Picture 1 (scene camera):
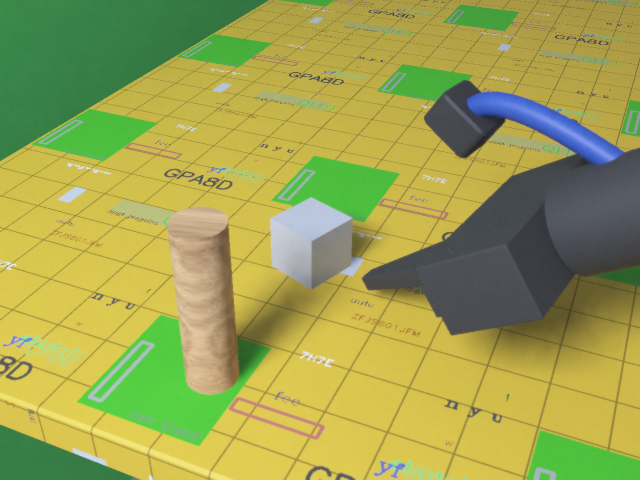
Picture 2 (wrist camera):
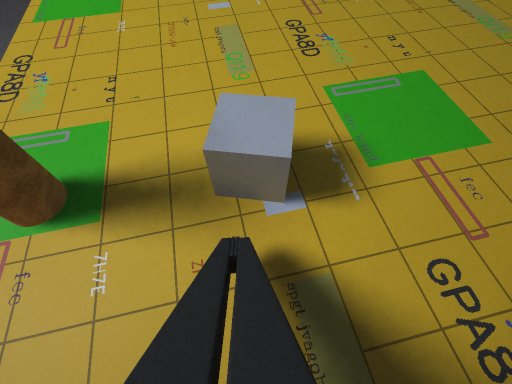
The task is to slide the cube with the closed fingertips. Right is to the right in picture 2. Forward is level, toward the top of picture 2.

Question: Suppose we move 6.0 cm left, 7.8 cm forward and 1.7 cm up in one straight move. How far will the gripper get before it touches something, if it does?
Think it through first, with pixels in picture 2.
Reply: Path of the gripper's tip: [236, 245] to [135, 105]
Height above the table: 1.6 cm to 3.3 cm
Nothing is in the way.
Answer: All the way
